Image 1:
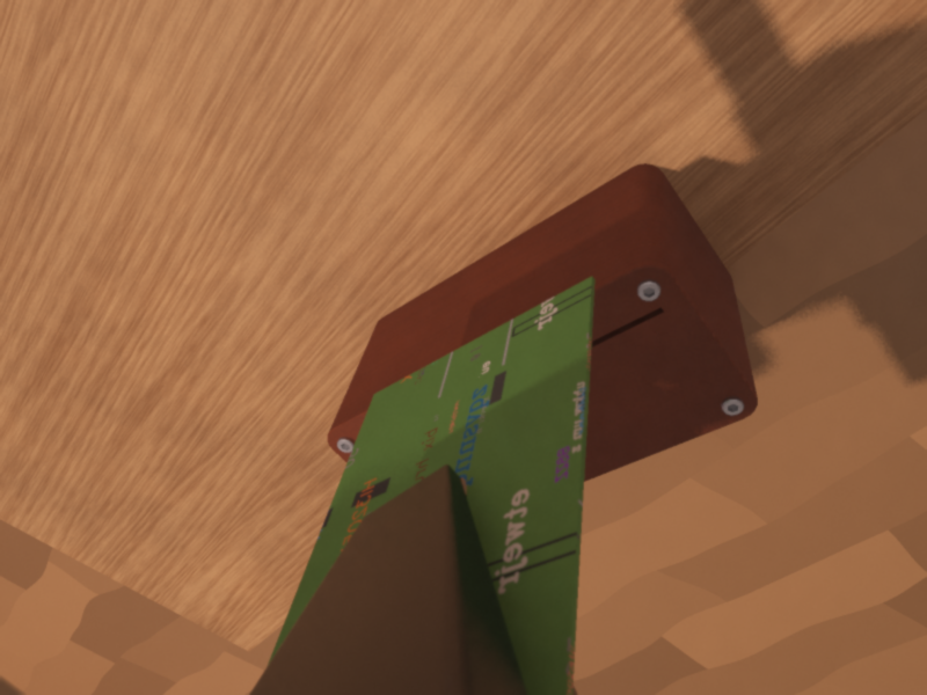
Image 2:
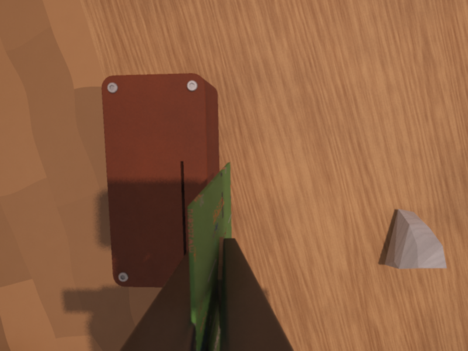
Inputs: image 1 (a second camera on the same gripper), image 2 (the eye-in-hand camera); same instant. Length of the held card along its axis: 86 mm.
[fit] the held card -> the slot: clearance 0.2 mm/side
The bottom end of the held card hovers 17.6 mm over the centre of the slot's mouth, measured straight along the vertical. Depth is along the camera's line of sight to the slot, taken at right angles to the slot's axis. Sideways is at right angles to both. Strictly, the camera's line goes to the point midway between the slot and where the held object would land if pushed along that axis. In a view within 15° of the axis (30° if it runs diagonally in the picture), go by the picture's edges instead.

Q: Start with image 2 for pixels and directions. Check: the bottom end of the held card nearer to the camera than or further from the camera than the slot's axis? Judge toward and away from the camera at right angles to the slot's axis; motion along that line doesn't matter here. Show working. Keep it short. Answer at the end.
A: Image 2: tip at (230, 227), slot at (183, 219)
Image 1: tip at (475, 341), slot at (553, 363)
Let g be the gap along the axis, d the offset away from image 2's camera, and s the offset to the right in image 2
s ≈ 19.2 mm
In image 2 it looks -9.6 mm out along the axis: 0.31 g + 0.94 d - 0.16 s = -9.6
In image 1 it looks -2.5 mm out along the axis: 0.62 g - 0.12 d - 0.78 s = -2.5
Solving: g = 17.7 mm, d = -12.8 mm
Final answer: Nearer
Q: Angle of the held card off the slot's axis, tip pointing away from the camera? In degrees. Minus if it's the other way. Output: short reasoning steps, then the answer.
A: Tip at (230, 227)
50 mm back along its center line: (216, 273)
If it were straight, that would be at (216, 273)
The difference has a component of 0.0 px further from the camera
At about 3.35 px/mm, that's 0.0 / 3.35 = 0.0 mm
Its back end leans asin(0.0 / 50) = 0° that way
Final answer: 0
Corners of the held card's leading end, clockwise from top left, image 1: (379, 390), (585, 279), (588, 282), (381, 393)
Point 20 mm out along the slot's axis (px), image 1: (546, 423)
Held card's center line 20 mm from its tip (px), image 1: (458, 408)
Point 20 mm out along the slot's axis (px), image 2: (174, 231)
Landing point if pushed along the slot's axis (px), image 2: (233, 217)
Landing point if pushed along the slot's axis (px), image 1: (487, 292)
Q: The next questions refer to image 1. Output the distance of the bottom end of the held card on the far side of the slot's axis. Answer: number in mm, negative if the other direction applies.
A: -15.7
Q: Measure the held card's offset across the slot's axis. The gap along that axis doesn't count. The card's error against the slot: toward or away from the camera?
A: Toward
